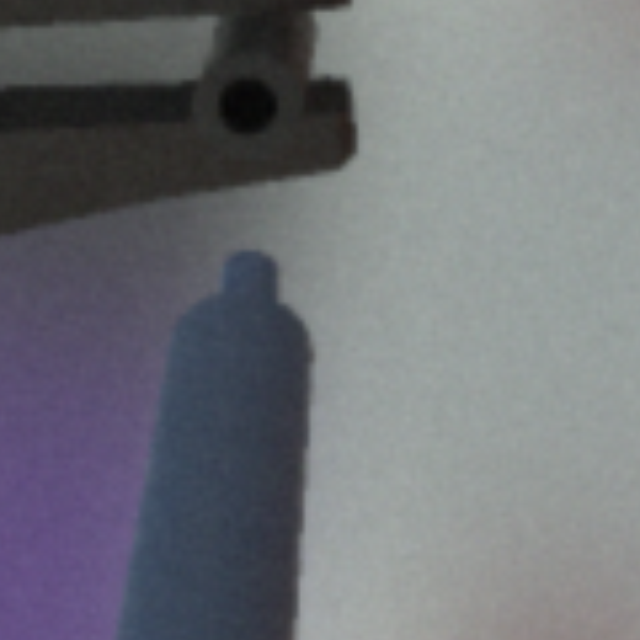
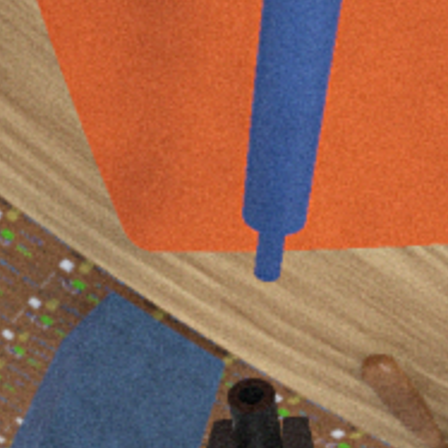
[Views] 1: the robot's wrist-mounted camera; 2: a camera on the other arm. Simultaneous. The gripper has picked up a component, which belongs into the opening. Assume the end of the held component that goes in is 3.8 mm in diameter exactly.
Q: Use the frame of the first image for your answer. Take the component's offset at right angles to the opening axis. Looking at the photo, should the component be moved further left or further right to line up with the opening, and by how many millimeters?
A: Further left, 2.6 mm
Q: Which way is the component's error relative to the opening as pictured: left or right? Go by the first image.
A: Right
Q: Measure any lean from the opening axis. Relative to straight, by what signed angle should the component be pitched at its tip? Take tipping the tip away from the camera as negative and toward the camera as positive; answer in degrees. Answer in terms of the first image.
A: -11°
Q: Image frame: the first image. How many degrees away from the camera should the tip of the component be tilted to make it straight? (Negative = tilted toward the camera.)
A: 11°
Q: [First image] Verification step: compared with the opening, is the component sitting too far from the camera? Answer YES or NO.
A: YES
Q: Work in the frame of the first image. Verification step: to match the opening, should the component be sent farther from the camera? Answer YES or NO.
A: NO
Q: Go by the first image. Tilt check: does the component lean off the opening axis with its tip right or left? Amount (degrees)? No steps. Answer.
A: 2 degrees left
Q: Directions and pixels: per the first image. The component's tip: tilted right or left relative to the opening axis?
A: Left
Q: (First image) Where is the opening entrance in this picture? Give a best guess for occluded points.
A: [247, 106]
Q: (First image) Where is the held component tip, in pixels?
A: [250, 274]
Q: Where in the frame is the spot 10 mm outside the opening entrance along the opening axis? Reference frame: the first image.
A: [238, 143]
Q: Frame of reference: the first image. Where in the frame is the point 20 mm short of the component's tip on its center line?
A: [230, 439]
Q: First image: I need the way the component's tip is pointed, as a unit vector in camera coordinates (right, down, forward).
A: [0.01, -0.43, 0.90]
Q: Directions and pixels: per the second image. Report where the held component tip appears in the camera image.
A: [267, 274]
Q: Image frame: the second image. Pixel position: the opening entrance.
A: [251, 395]
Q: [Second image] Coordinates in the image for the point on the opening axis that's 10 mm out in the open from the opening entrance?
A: [243, 351]
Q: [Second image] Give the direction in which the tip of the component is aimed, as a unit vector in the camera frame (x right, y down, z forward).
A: [-0.15, 0.90, 0.40]
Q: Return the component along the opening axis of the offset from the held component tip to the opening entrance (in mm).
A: 23.7
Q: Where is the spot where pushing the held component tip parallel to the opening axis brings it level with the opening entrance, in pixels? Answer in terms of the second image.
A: [282, 387]
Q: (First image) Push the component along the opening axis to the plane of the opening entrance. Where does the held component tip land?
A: [271, 174]
